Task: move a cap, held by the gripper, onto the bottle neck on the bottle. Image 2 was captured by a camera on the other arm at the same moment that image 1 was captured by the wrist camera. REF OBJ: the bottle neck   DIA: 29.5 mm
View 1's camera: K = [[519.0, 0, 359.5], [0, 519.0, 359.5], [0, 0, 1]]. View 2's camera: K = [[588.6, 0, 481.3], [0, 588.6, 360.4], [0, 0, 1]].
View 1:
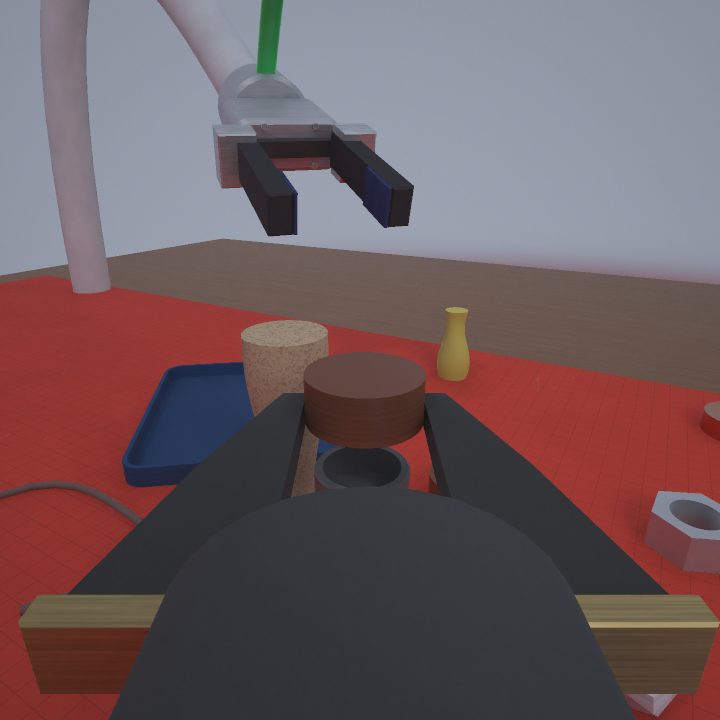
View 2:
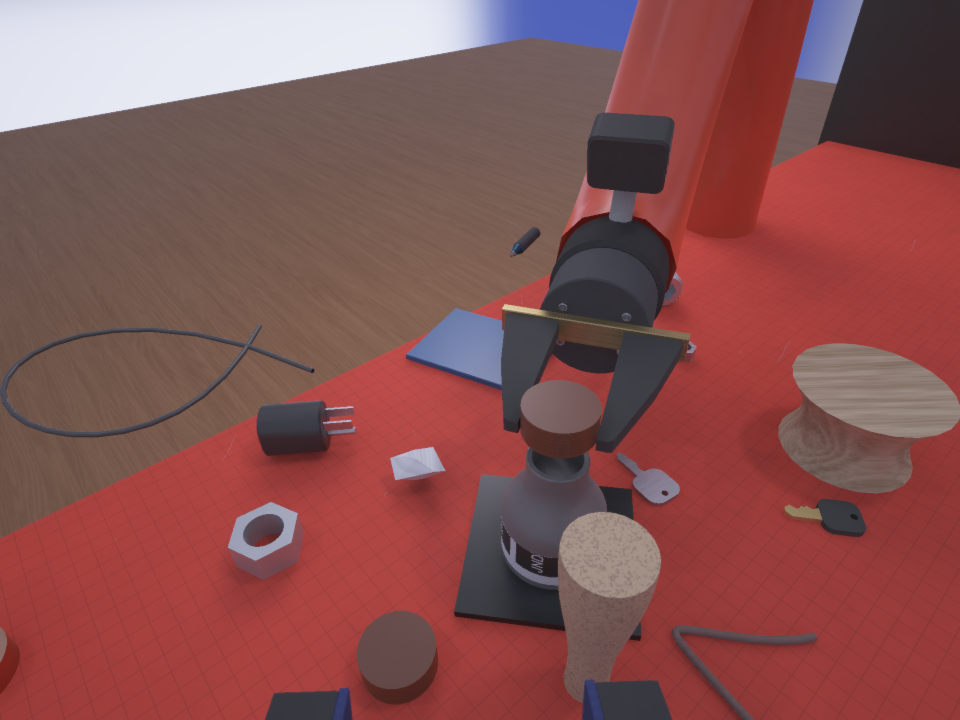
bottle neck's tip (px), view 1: [362, 465]
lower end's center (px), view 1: [364, 419]
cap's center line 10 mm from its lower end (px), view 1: [364, 387]
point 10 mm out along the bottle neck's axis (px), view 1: [362, 436]
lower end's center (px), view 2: [559, 430]
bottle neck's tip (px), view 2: [558, 457]
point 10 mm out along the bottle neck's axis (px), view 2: [559, 441]
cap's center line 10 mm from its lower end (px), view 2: [560, 413]
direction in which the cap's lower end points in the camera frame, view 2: [0.03, 0.80, 0.60]
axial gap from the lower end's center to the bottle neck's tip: 16.4 mm
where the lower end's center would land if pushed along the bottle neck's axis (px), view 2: [557, 456]
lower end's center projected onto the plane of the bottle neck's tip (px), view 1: [364, 467]
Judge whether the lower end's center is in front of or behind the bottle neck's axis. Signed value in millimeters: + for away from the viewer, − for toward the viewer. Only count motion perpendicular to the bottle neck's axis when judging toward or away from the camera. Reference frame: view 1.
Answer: -0.7
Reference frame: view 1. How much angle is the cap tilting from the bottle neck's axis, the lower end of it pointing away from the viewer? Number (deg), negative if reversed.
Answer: 0.0
